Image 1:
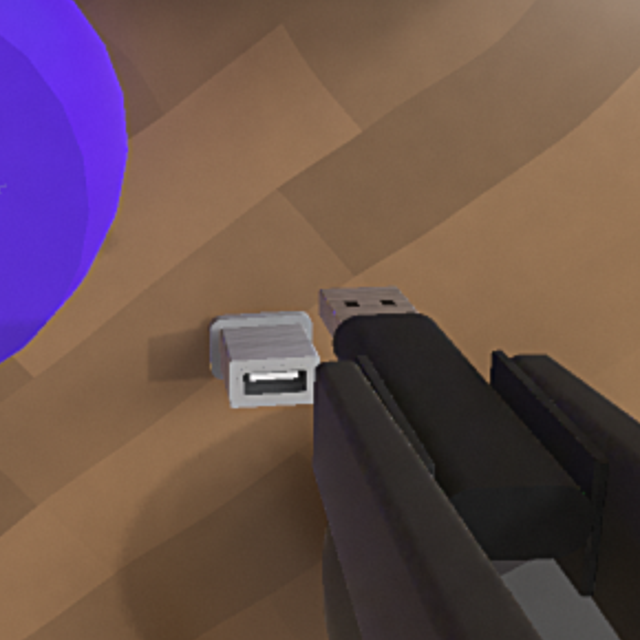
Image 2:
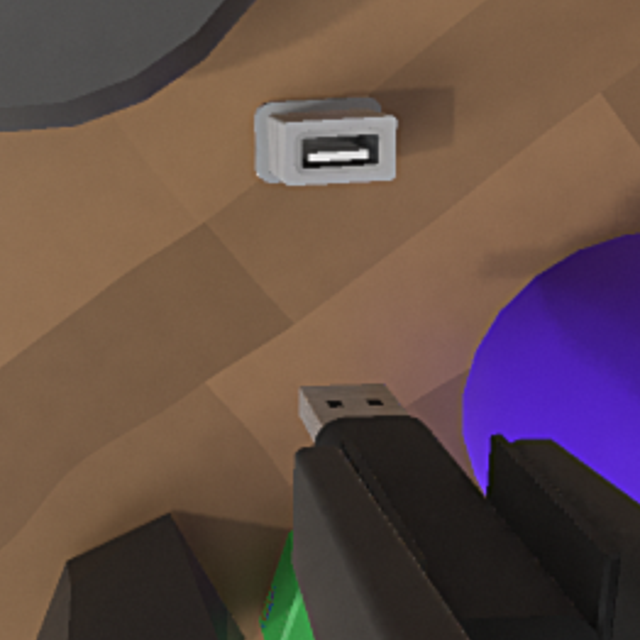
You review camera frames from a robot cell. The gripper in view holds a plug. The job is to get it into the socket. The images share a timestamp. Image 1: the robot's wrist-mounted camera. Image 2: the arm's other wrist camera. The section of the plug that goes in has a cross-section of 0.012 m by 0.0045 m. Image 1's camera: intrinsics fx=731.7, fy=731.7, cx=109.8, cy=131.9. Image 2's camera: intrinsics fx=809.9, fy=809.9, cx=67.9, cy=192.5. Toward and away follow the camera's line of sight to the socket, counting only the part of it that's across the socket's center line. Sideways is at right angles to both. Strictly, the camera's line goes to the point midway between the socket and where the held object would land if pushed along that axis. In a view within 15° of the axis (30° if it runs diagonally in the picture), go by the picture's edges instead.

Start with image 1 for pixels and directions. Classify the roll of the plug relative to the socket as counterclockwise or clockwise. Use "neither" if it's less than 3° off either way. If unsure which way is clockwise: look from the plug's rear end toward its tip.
neither
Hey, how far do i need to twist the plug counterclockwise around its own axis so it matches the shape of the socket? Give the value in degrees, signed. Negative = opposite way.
0.9
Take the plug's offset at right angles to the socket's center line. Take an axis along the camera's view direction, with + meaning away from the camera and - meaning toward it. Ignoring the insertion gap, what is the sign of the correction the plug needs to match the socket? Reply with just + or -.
+
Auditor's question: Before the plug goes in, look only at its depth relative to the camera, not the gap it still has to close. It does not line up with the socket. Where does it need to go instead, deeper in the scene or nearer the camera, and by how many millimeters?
Deeper in the scene, 25 mm
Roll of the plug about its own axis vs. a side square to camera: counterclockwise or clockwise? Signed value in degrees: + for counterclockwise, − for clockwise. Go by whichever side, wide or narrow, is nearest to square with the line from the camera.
-33.1
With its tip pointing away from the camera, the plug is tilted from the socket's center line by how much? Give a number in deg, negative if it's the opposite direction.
1.6
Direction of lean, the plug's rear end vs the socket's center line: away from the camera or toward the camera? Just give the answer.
toward
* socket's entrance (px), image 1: (274, 382)
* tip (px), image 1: (357, 300)
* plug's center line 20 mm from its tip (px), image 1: (405, 369)
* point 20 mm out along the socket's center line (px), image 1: (300, 448)
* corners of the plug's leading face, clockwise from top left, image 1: (318, 288), (396, 285), (395, 311), (318, 314)
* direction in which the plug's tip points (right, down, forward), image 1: [0.01, -0.22, 0.97]
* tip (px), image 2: (341, 398)
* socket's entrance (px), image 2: (340, 151)
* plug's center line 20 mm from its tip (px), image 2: (394, 478)
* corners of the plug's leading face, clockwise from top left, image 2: (298, 385), (384, 382), (383, 411), (298, 414)
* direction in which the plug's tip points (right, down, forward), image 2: [0.01, -0.22, 0.97]
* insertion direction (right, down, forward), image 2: [0.03, -0.20, 0.98]
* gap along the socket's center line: 26 mm
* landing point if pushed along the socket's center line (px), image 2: (296, 331)
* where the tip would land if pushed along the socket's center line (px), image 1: (312, 236)
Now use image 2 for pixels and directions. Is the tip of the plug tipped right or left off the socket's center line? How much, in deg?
left, 1.0°
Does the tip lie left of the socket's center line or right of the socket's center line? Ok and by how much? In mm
left, 5 mm
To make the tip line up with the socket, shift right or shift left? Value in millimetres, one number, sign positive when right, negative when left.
5
